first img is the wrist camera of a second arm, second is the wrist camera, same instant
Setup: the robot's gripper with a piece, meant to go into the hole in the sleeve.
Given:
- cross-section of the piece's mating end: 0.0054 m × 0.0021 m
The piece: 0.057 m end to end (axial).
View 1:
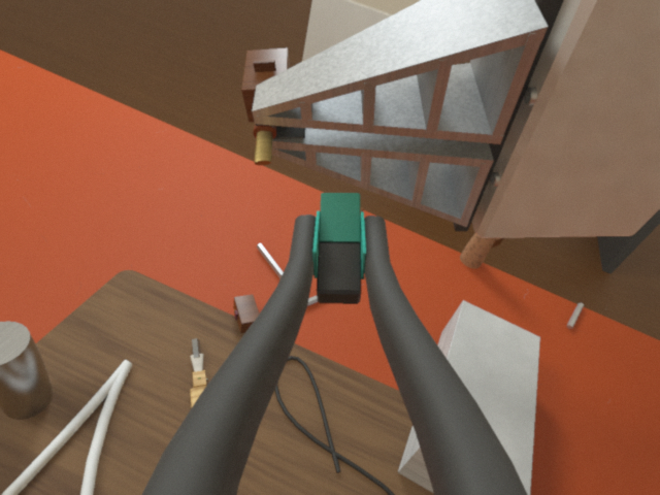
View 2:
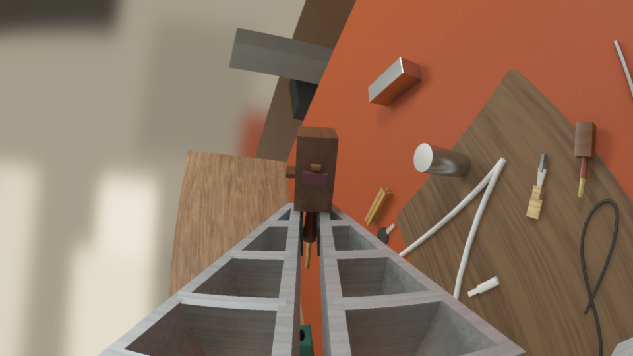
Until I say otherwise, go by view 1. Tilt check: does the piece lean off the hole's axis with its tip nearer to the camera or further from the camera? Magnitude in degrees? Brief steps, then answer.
Tip at (262,163)
50 mm back along its center line: (269,75)
If it were straight, that would be at (277,60)
The difference has a component of 15.2 px further from the camera
At about 2.31 px/mm, that's 15.2 / 2.31 = 6.6 mm
Its tail end leans asin(6.6 / 50) = 8° that way, so its tip points nearer to the camera
Answer: 8° nearer
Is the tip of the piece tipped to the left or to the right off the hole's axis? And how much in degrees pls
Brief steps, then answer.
Tip at (262,163)
50 mm back along its center line: (269,75)
If it were straight, that would be at (277,60)
The difference has a component of 7.9 px to the left
At about 2.68 px/mm, that's 7.9 / 2.68 = 2.9 mm
Its tail end leans asin(2.9 / 50) = 3° that way, so its tip points to the right
Answer: 3° right
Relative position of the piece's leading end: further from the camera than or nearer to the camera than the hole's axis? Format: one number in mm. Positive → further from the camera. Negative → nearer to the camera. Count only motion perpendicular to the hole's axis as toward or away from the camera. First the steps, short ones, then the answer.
View 1: tip at (262,163), hole at (340,200)
View 2: tip at (307,265), hole at (301,335)
Let g be the gap along the axis, d the offset away from view 1's camera, and s the offset to the right in view 1
s ≈ -23.6 mm
In view 1 it looks 11.1 mm out along the axis: 0.8 g - 0.59 d - 0.08 s = 11.1
In view 2 it looks 7.0 mm across the axis (right is positive): 1.0 d + 0.01 s = 7.0
Solving: g = 16.9 mm, d = 7.2 mm
Answer: 7.2
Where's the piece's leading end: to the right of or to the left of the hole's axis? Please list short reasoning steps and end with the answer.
Tip at (262,163), hole at (340,200)
Gap along the axis ≈ 17.0 mm
Pushed straight in, it lands at (256,207)
Its miss has a component of 83.3 px to the left
Scale that way ≈ 3.53 px/mm
Offset = 83.3 / 3.53 = 23.6 mm
Answer: Left
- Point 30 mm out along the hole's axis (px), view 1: (341,123)
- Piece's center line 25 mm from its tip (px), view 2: (311,214)
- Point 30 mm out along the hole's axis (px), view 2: (294,288)
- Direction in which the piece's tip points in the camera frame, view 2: [-0.07, 0.92, 0.39]
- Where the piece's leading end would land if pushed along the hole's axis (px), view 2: (309,290)
